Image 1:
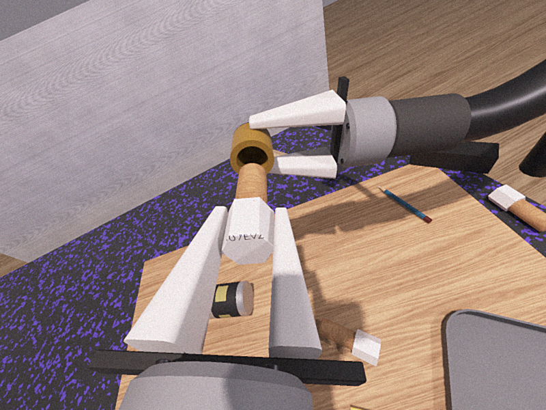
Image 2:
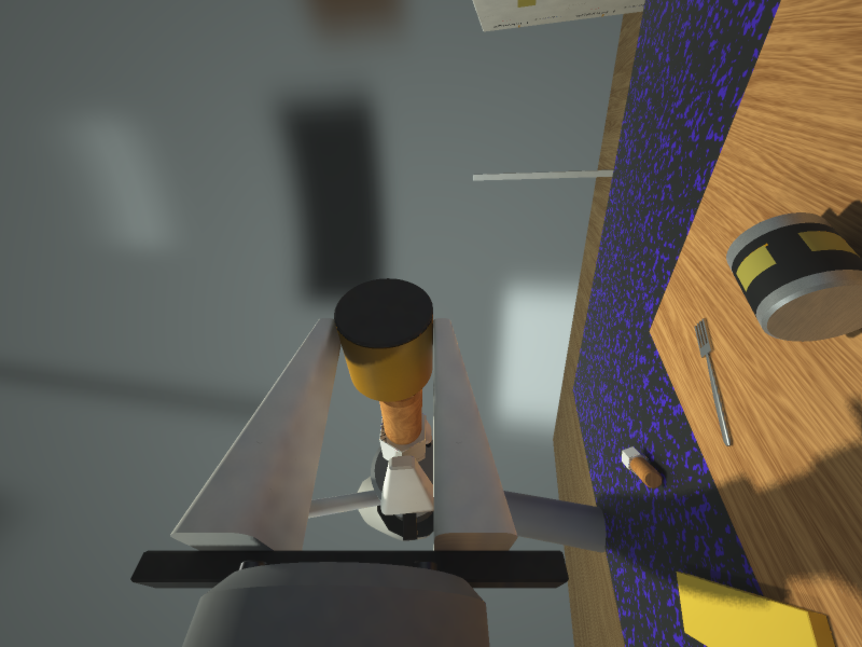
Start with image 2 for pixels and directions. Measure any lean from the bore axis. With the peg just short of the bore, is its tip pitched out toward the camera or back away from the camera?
Out toward the camera
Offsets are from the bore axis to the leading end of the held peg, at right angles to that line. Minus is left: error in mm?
2.6 mm
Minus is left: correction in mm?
-2.6 mm
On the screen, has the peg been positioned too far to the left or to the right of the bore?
It has been positioned too far to the right.
